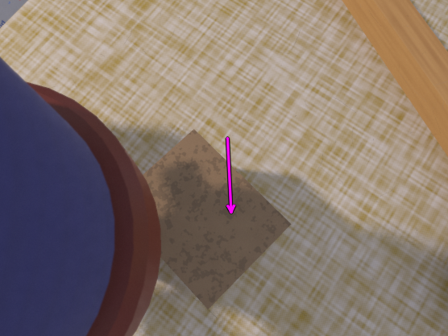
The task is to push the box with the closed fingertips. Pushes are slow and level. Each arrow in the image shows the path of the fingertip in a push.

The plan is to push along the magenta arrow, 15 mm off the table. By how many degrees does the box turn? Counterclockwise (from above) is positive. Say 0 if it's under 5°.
-25
